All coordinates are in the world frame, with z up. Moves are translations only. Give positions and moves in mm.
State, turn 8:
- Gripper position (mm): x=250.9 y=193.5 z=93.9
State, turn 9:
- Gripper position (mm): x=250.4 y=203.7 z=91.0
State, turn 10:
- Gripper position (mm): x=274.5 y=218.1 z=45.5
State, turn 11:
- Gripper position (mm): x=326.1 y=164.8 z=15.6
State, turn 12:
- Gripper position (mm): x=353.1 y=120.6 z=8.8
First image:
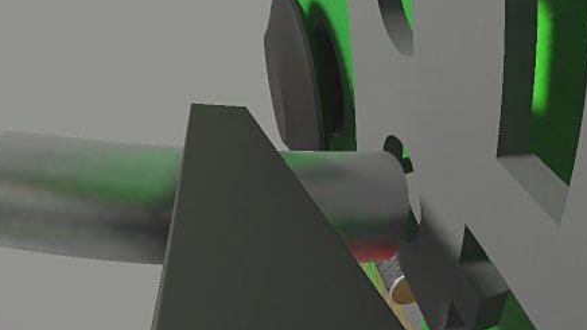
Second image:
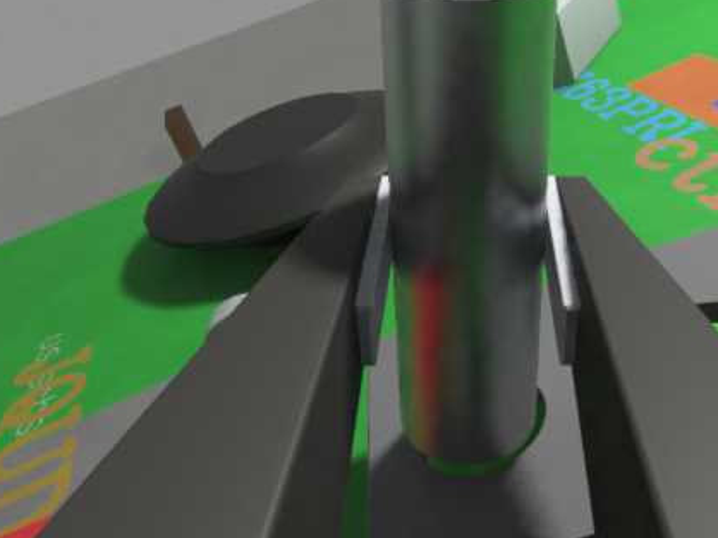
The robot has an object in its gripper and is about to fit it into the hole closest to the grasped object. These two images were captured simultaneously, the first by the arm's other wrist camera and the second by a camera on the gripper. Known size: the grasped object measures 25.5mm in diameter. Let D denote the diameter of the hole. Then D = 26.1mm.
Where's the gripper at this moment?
x=353.1 y=120.6 z=8.8
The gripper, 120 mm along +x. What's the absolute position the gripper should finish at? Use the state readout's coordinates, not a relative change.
x=473.1 y=120.6 z=8.8
